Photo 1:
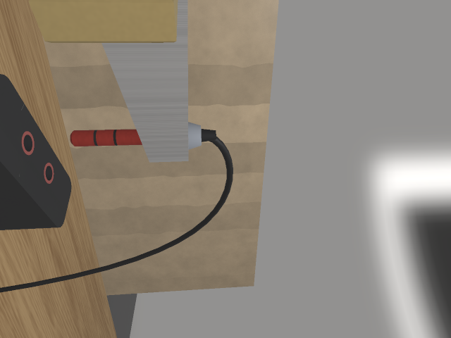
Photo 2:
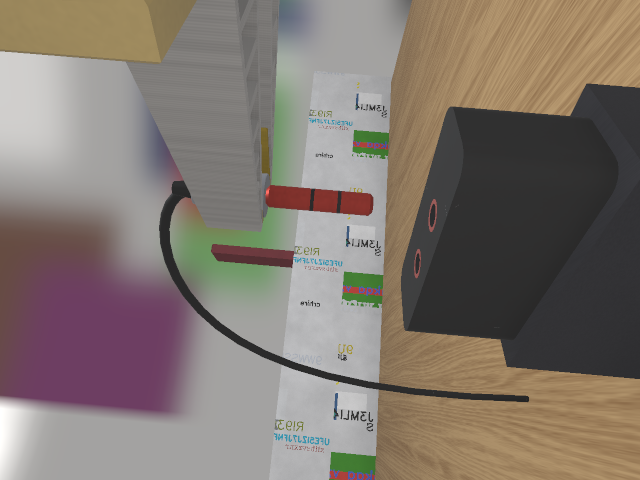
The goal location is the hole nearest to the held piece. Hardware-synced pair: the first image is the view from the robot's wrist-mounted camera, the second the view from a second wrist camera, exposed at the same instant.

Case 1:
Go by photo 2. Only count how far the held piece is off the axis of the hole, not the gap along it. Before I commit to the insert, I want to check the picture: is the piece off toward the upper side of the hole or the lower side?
It's off toward the upper side in the picture.

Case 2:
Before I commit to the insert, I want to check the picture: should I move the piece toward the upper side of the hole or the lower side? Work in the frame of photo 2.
Move it toward the lower side in the picture.

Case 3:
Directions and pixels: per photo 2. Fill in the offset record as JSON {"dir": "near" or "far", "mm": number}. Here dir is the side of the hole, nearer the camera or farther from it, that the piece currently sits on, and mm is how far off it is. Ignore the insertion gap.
{"dir": "near", "mm": 1.4}

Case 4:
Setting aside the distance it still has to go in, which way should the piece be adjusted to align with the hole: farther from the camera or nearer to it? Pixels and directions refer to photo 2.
Farther

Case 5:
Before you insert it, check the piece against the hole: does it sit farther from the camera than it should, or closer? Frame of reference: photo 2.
Closer
